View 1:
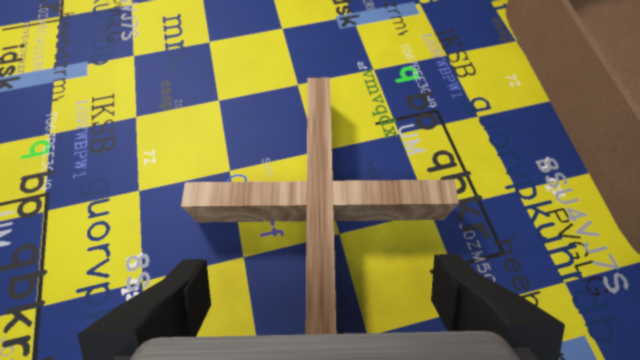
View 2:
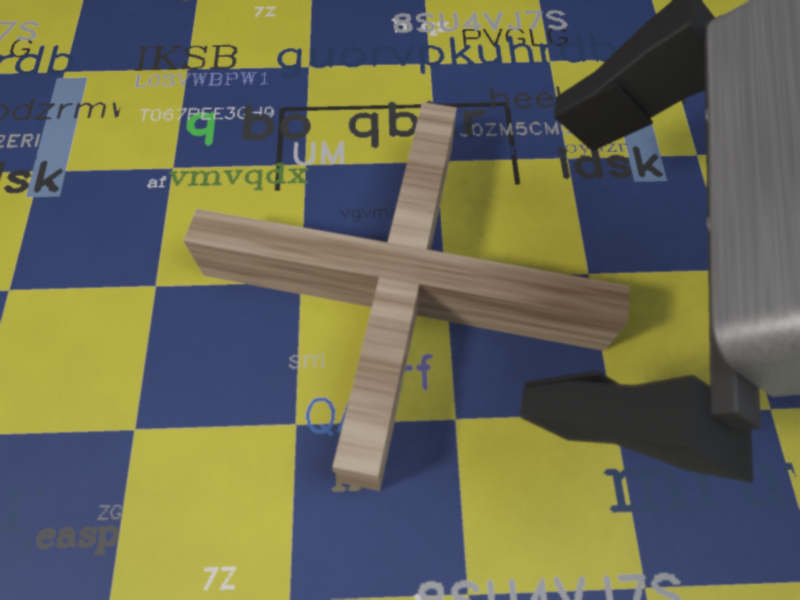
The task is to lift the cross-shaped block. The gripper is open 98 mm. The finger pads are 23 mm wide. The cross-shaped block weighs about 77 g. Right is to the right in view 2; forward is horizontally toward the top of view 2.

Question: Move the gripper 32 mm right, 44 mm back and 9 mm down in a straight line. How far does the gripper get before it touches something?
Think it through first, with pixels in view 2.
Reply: Path of the gripper's tip: (562, 252) to (672, 389)
Height above the table: 54 mm to 45 mm
Nothing is in the way.
Answer: All the way
